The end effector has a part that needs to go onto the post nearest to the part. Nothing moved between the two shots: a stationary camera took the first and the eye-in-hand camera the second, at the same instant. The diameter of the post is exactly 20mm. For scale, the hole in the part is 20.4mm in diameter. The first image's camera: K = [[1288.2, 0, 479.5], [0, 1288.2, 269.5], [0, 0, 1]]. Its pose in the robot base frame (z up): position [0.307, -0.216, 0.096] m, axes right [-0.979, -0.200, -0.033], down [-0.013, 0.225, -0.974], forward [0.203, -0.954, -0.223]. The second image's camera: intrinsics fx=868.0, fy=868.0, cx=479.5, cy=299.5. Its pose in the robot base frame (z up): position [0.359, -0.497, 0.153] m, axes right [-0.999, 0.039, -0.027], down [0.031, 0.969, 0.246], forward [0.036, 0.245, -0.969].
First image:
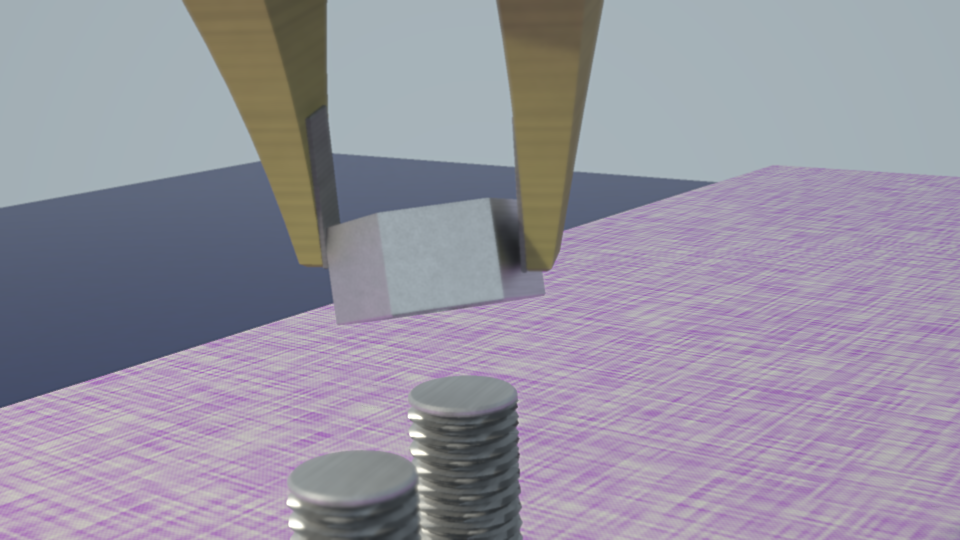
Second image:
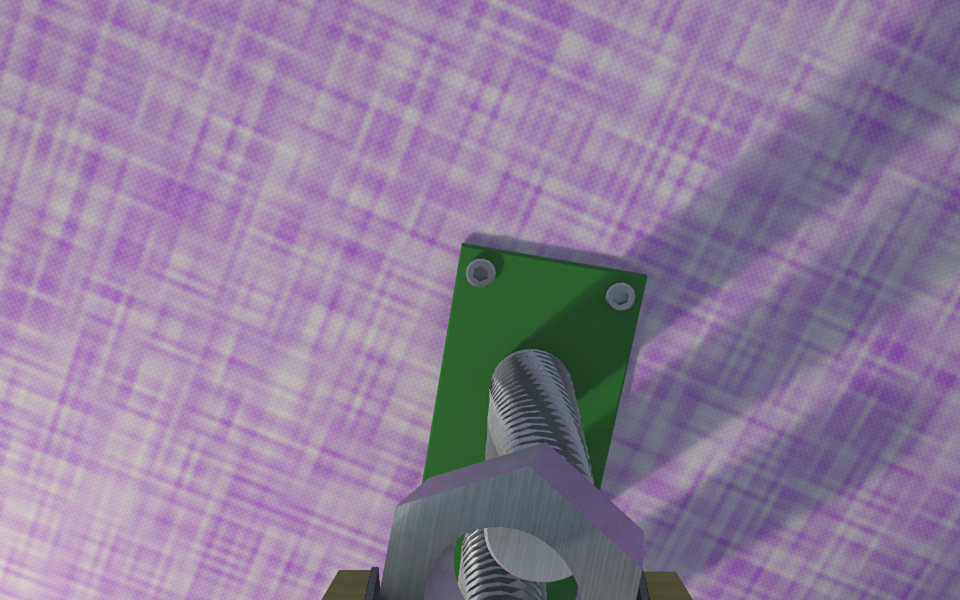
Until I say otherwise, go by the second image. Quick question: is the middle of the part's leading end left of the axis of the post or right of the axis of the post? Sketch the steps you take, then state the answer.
Leading end at (521,564), post at (543,531)
Gap along the axis ≈ 13.9 mm
Pushed straight on, it lands at (520,518)
Its miss has a component of 22.1 px left
Scale that way ≈ 6.19 px/mm
Offset = 22.1 / 6.19 = 3.6 mm
Answer: left

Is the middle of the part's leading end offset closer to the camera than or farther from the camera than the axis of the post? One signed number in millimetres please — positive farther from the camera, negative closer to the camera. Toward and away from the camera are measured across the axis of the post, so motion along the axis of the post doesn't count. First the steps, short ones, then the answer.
The second image: leading end at (521,564), post at (543,531)
The first image: leading end at (442,310), post at (462,391)
Let g be the gap along the axis, d the offset away from the second image's camera, and s the offset to the right in the second image
s ≈ -3.6 mm
In the second image it looks 4.5 mm out along the axis: 0.49 g + 0.87 d + 0.02 s = 4.5
In the first image it looks 14.2 mm out along the axis: 0.95 g - 0.31 d - 0.06 s = 14.2
Solving: g = 13.9 mm, d = -2.6 mm
Answer: -2.6

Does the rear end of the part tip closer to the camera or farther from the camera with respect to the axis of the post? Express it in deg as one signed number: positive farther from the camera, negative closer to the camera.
-14
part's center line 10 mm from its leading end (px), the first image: (434,254)
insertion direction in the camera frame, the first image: [0.03, 0.97, 0.22]
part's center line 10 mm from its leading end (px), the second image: (510,588)
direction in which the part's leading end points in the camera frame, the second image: [0.20, -0.02, 0.98]
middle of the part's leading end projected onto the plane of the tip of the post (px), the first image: (445,386)

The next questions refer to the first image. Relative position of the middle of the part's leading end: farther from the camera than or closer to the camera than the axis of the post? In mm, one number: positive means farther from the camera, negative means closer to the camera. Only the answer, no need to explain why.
3.2

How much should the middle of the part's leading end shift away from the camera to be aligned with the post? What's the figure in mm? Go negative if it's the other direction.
-3.2

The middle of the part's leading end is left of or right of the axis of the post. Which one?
left

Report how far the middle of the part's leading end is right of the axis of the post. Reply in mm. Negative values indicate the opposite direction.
-3.0
